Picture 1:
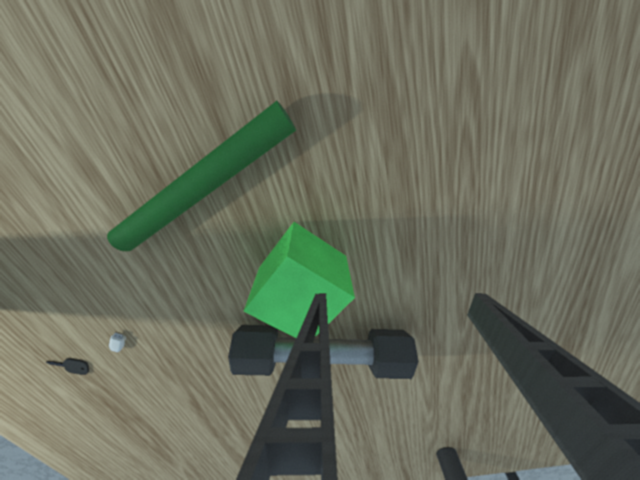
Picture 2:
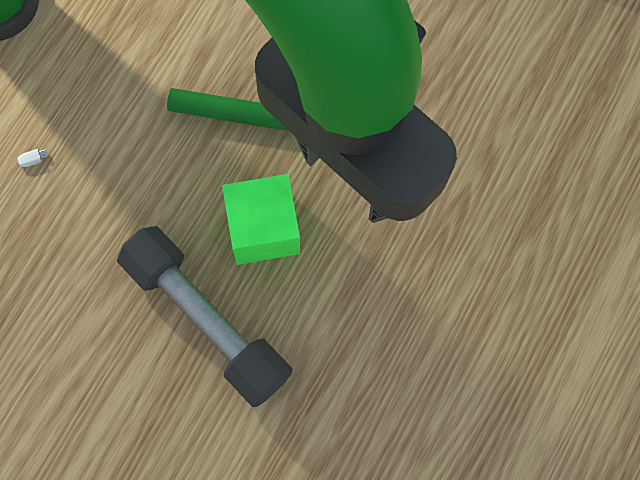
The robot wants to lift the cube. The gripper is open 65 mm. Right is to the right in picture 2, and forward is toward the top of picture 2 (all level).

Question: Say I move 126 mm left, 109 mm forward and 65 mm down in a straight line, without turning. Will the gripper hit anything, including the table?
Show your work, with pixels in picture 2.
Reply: Path of the gripper's tip: (344, 187) to (202, 94)
Height above the table: 117 mm to 53 mm
Nothing is in the way.
Answer: No
